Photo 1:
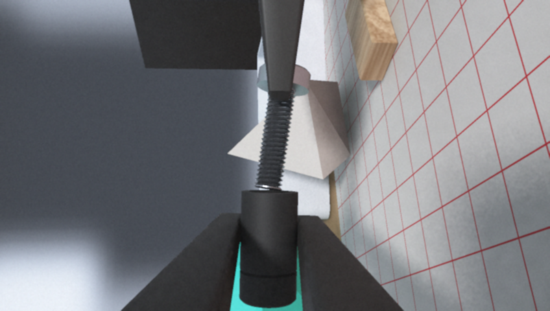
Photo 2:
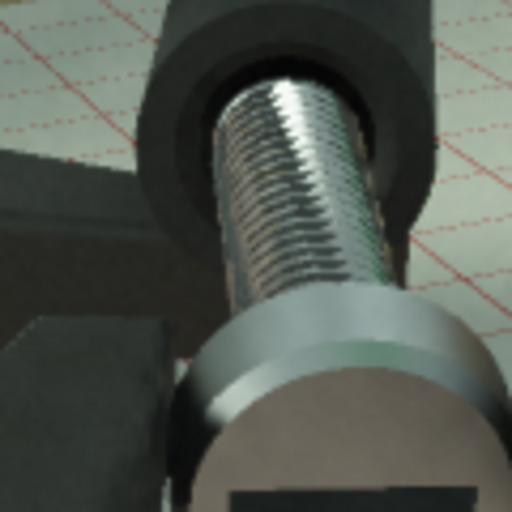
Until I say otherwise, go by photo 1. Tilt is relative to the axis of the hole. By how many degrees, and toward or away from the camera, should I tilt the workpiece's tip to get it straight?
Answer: 6.9 degrees, away from the camera.
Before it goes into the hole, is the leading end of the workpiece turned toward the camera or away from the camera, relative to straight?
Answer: toward
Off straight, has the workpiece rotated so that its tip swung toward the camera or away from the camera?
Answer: Toward the camera
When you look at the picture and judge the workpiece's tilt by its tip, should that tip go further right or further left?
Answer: The tip should go further right.
